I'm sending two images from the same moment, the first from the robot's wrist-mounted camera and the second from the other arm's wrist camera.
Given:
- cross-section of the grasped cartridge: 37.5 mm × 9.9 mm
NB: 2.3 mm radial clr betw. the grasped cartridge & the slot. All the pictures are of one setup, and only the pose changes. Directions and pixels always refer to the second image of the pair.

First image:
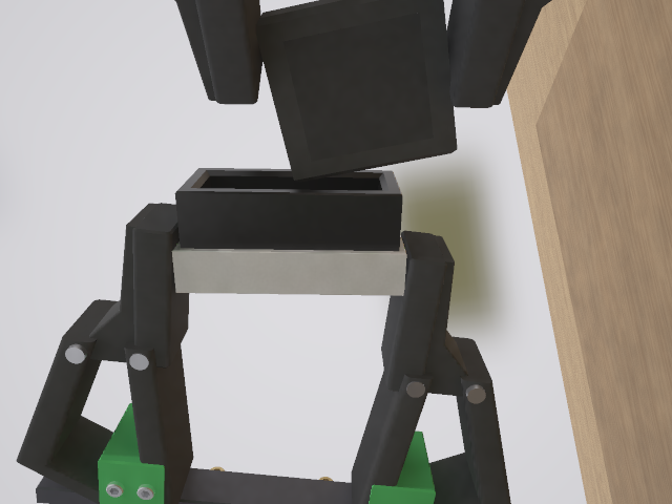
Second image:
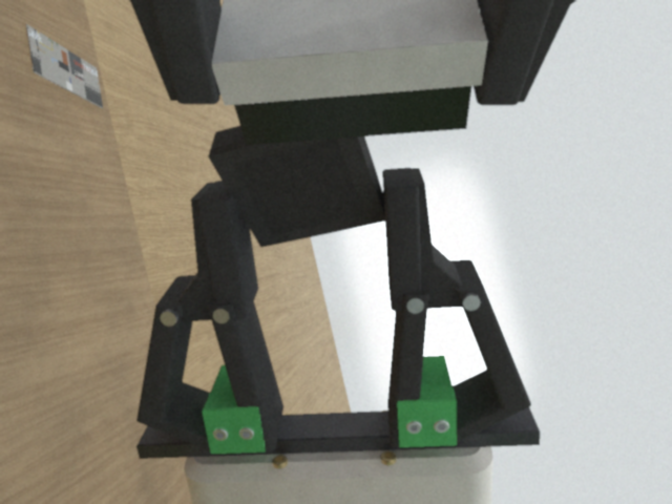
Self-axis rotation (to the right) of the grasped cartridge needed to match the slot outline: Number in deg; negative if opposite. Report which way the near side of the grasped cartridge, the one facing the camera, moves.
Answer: 0
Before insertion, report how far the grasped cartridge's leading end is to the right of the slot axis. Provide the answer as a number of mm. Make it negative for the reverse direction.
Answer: -19
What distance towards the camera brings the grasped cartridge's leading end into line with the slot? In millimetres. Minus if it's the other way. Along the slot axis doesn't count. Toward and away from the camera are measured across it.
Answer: +3
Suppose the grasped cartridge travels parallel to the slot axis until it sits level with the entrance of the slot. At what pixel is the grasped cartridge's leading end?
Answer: [274, 109]
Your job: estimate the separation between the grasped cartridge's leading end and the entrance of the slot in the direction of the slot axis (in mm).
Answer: 4

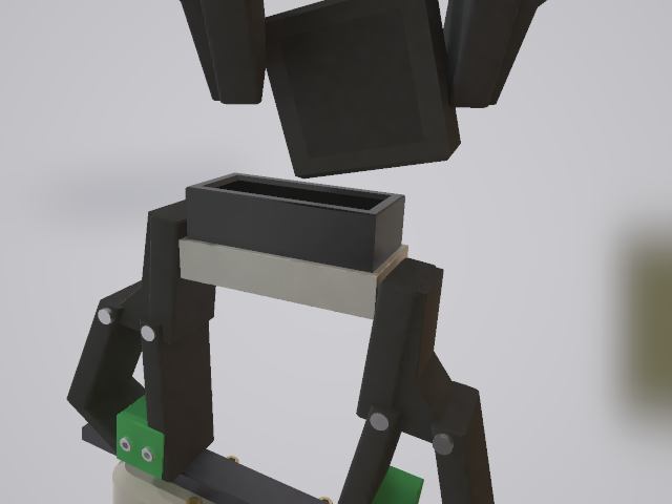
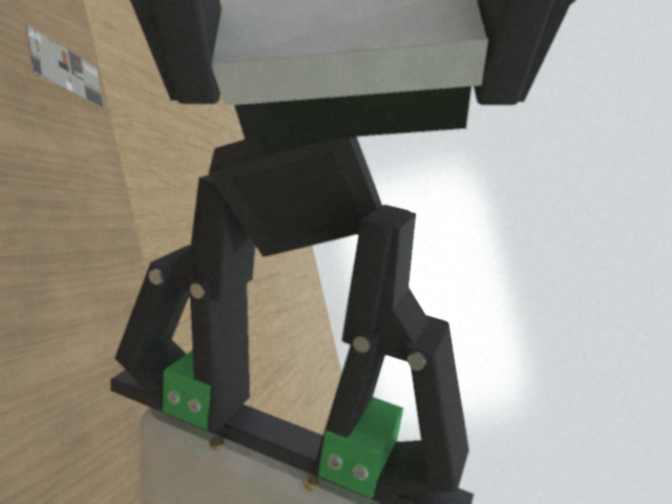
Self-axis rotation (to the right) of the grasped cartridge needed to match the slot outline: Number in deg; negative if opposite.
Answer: -1
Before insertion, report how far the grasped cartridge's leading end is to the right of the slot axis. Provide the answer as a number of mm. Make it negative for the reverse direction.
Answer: -20
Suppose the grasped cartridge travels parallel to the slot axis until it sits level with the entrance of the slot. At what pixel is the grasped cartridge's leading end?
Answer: [268, 112]
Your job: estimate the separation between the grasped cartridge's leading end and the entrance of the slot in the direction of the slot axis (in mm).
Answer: 8
